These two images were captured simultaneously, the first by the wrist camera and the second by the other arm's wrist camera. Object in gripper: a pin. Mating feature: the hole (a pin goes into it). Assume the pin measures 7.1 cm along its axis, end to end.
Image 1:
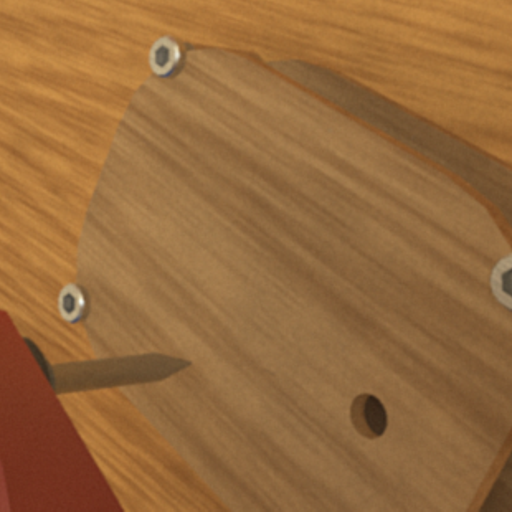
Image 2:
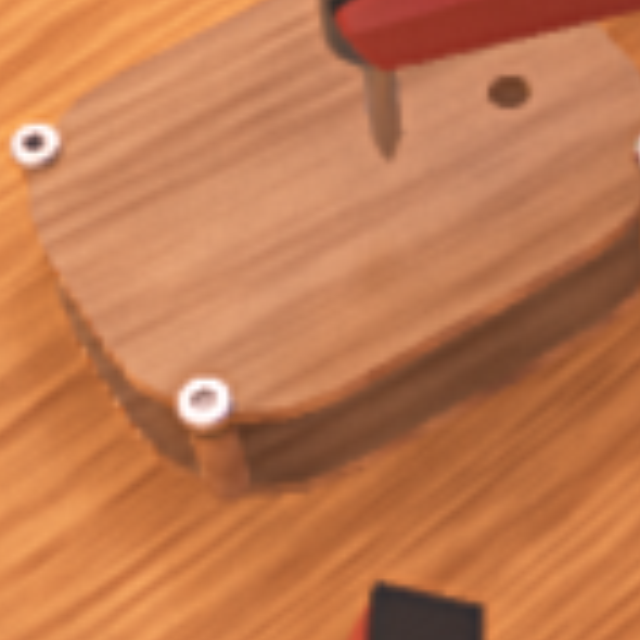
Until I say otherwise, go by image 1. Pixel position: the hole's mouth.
(368, 416)
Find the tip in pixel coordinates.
(190, 363)
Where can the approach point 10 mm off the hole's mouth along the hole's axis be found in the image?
(309, 422)
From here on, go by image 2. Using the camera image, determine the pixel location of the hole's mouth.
(509, 91)
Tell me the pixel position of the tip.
(389, 160)
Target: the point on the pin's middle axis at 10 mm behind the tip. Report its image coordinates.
(383, 108)
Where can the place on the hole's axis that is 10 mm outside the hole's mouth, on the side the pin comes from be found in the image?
(505, 36)
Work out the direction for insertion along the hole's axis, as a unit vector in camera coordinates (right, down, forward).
[0.02, 0.73, 0.68]
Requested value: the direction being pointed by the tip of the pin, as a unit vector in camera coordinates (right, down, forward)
[0.00, 0.68, 0.73]
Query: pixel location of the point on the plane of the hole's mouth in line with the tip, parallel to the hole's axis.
(395, 205)
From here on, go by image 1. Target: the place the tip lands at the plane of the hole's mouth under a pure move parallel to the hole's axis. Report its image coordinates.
(236, 360)
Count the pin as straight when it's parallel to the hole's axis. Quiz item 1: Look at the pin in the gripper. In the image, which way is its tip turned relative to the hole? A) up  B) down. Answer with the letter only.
A
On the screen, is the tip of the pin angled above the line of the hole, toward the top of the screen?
Yes
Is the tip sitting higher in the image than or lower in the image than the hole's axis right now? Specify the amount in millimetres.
higher, 7.8 mm
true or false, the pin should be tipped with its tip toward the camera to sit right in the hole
false
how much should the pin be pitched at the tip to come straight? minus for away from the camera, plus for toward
-4°
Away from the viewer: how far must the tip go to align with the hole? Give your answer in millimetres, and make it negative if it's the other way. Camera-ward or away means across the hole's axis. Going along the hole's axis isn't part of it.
-19.0
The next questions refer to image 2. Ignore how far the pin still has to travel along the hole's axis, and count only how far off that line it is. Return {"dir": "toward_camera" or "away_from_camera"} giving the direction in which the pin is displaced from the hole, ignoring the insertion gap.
{"dir": "toward_camera"}
